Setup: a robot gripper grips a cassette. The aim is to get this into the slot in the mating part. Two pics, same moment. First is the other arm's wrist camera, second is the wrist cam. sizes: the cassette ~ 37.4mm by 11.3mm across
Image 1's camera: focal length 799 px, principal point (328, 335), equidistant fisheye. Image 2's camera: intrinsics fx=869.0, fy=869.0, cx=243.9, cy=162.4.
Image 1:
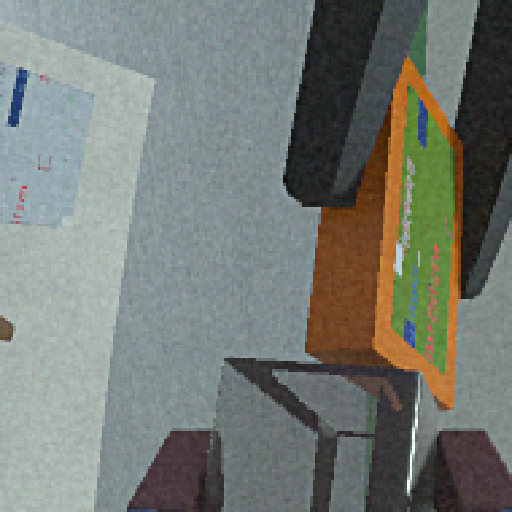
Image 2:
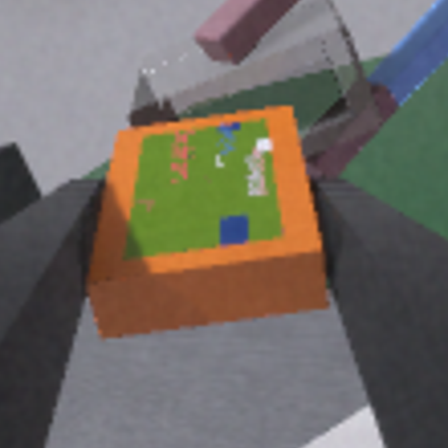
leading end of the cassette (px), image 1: (386, 384)
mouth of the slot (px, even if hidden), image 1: (356, 408)
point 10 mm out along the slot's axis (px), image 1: (363, 346)
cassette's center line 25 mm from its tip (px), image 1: (397, 247)
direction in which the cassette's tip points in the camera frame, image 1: [-0.10, 0.95, -0.31]
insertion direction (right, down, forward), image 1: [-0.12, 0.95, -0.28]
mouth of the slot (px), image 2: (256, 120)
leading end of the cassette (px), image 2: (208, 141)
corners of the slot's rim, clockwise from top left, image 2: (161, 127), (329, 59), (350, 113), (186, 178)
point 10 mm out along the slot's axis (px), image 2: (259, 138)
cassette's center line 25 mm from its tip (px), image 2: (208, 198)
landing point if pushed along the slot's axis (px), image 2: (208, 129)
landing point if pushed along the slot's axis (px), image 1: (382, 423)
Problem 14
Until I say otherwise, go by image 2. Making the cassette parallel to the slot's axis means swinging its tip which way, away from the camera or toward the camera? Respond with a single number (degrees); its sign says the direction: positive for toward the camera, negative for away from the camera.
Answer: -2
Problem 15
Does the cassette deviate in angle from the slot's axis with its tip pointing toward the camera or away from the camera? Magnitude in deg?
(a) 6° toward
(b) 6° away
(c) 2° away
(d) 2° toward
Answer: d
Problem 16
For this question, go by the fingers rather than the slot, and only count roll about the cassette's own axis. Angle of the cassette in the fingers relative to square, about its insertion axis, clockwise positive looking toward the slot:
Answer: -9°
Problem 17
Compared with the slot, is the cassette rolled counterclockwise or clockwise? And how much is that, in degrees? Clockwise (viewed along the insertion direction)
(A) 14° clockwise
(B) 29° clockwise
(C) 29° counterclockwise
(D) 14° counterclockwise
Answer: A
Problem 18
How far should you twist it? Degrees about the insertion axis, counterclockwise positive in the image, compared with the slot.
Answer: +14
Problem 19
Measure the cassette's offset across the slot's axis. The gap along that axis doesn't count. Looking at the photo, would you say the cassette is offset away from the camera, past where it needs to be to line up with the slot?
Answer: Yes
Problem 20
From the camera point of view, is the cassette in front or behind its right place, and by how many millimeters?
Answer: Behind, 1.1 mm
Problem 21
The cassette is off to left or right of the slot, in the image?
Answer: Left
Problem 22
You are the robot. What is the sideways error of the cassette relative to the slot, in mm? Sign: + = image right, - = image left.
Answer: -10.8 mm
